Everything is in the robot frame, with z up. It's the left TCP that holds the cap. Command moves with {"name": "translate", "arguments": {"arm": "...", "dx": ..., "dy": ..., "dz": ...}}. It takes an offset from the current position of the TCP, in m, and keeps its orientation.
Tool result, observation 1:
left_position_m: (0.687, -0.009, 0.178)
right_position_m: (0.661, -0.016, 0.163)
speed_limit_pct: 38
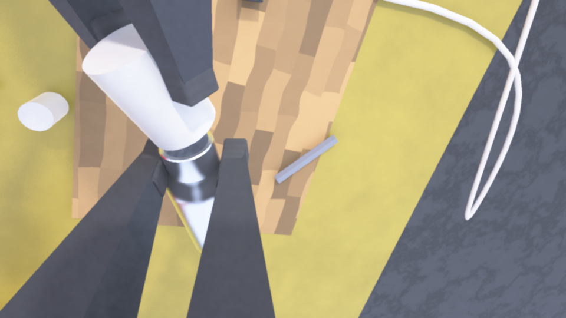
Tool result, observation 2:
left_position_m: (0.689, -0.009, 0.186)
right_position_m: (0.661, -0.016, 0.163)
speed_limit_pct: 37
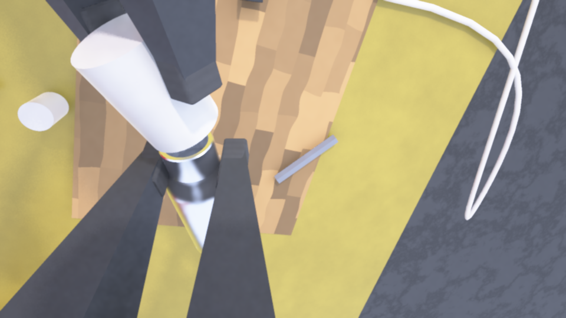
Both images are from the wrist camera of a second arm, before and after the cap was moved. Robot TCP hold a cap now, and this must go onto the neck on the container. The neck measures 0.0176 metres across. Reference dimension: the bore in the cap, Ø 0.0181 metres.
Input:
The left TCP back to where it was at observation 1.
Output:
{"name": "translate", "arguments": {"arm": "left", "dx": -0.002, "dy": 0.000, "dz": -0.008}}
